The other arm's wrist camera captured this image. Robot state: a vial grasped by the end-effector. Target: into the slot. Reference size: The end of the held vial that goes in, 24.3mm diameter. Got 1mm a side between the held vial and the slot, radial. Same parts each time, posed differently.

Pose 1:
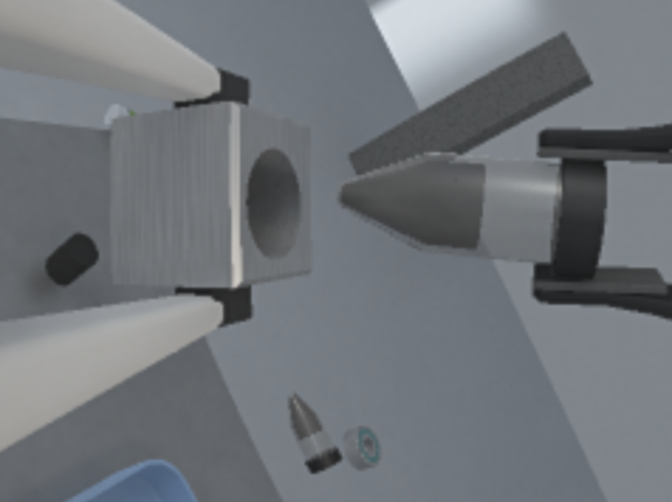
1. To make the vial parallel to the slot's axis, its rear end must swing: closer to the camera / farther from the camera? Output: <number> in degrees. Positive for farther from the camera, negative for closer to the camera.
-7
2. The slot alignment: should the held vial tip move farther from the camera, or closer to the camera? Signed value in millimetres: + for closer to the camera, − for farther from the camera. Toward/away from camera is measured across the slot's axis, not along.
14.1
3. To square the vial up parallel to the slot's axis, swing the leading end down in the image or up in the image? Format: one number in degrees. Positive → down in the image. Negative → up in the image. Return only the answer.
7
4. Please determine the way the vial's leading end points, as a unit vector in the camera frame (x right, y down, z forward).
[-0.99, -0.10, 0.10]

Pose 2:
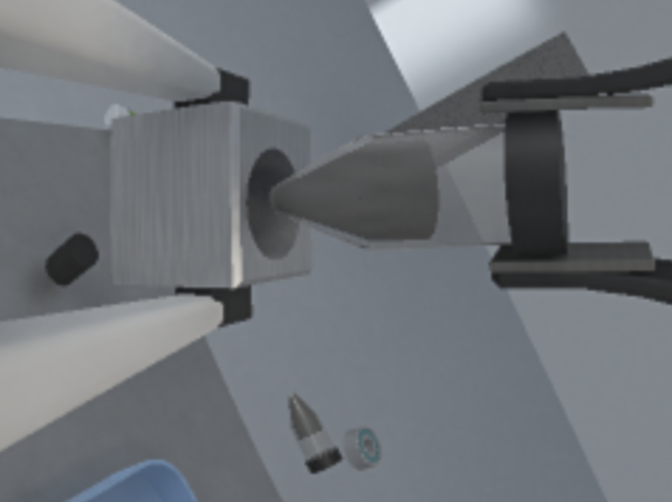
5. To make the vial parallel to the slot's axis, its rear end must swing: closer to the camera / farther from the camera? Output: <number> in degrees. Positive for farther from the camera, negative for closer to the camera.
0
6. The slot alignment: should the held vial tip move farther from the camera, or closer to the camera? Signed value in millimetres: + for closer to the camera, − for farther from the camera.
-5.4
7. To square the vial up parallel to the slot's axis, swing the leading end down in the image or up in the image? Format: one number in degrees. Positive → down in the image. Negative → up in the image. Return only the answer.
-2
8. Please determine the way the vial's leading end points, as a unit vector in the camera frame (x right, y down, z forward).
[-0.97, 0.04, 0.22]

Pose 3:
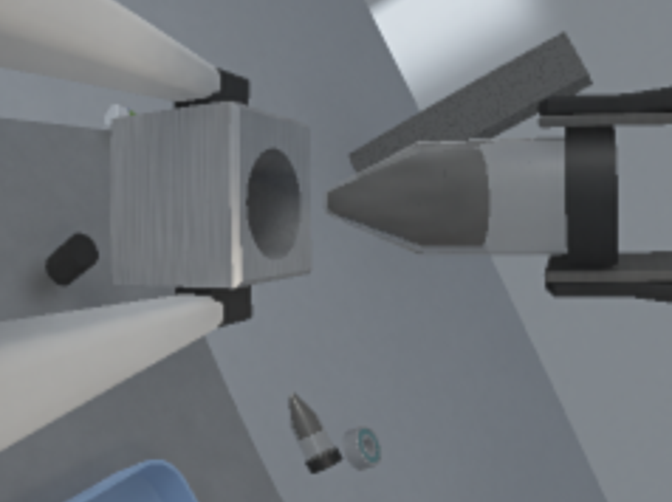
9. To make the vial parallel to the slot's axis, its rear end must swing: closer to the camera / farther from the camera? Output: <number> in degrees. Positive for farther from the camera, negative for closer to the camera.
0
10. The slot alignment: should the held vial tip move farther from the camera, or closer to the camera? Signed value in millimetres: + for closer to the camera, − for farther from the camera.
0.0
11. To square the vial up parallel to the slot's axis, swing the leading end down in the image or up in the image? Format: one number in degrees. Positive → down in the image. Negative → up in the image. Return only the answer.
0
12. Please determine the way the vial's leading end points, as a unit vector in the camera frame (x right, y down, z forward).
[-0.97, 0.01, 0.23]

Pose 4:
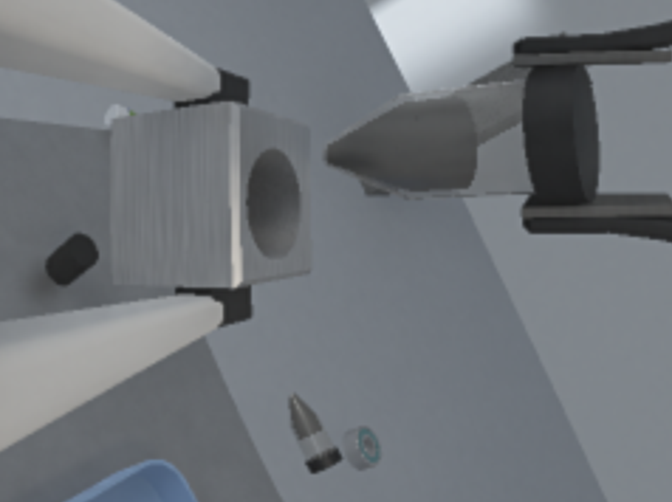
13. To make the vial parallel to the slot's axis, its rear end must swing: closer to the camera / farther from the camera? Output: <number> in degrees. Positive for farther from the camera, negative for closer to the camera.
9
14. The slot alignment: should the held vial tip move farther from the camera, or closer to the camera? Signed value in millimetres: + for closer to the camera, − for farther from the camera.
11.4
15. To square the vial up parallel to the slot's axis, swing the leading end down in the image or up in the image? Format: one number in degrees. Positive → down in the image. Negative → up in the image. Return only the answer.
-2
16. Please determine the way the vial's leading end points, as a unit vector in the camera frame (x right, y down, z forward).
[-0.92, 0.02, 0.39]

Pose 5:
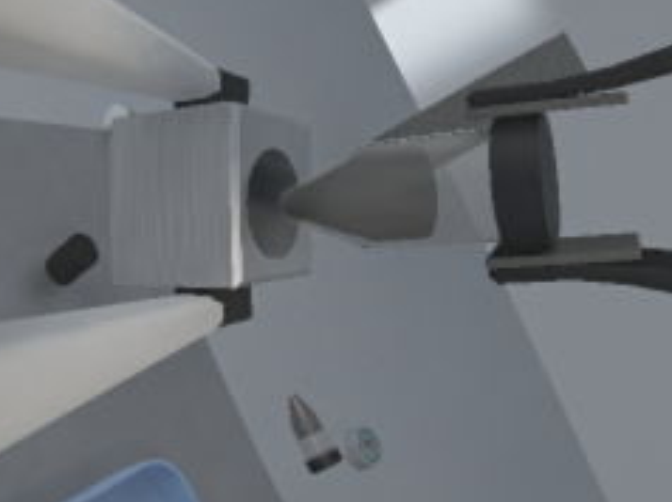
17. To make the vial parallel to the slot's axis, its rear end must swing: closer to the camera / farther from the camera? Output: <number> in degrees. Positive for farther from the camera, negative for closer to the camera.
3
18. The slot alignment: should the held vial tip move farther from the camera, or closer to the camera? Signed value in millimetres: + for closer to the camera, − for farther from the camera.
4.5
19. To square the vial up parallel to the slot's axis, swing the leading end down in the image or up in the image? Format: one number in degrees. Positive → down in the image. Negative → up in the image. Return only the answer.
-3
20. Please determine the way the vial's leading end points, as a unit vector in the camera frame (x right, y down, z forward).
[-0.96, 0.07, 0.28]

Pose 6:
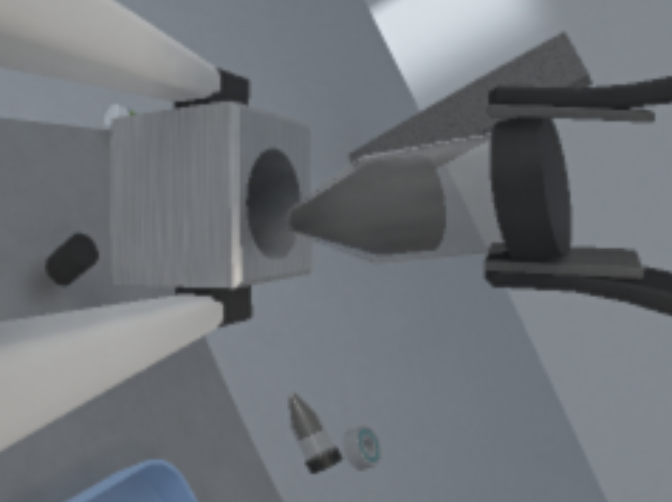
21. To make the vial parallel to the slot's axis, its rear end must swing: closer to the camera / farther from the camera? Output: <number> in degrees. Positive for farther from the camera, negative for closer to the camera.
6
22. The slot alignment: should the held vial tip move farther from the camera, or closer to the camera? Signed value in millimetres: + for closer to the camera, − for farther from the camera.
3.4
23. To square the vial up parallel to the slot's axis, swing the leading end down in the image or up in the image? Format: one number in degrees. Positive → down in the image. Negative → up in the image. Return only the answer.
-6
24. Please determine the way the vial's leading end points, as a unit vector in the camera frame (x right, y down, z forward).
[-0.93, 0.11, 0.34]

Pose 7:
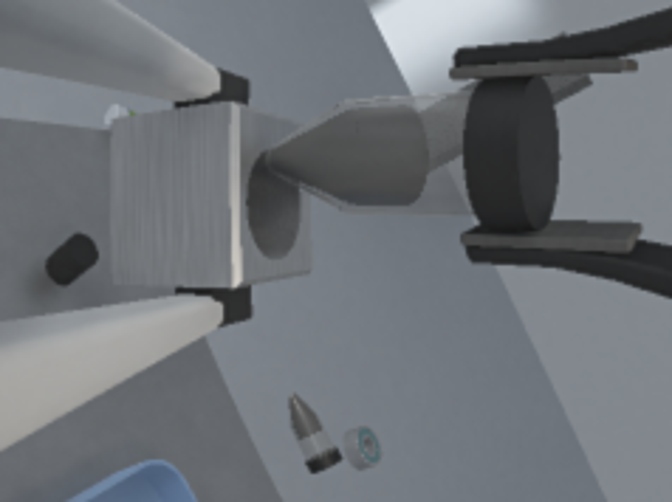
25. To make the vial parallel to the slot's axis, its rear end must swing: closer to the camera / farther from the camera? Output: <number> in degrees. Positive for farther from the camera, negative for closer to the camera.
10
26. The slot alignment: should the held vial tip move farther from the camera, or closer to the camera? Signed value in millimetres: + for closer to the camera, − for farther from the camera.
-1.2
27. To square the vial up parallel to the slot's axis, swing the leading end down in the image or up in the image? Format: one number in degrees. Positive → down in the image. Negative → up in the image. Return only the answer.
2
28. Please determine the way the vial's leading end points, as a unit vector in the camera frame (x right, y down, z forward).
[-0.92, -0.03, 0.40]

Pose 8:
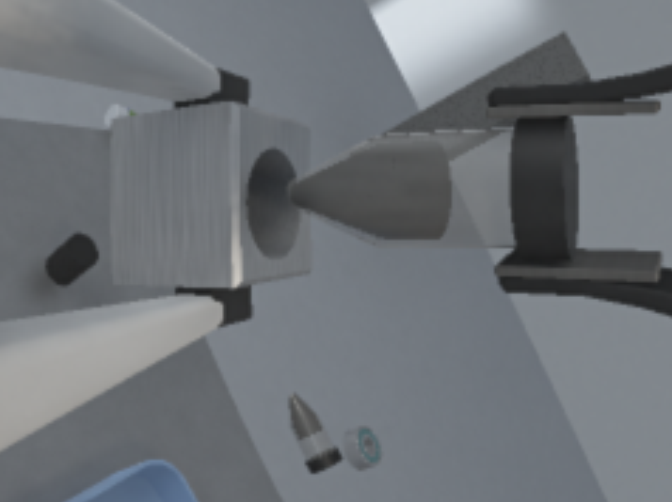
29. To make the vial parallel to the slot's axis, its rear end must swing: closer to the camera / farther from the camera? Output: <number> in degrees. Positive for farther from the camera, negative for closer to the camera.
4
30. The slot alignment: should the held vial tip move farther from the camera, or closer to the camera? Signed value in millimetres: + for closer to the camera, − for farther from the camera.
-0.6
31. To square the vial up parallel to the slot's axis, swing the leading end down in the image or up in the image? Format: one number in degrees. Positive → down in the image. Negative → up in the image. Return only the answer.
0
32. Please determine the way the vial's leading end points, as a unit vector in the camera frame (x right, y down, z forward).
[-0.96, 0.00, 0.29]
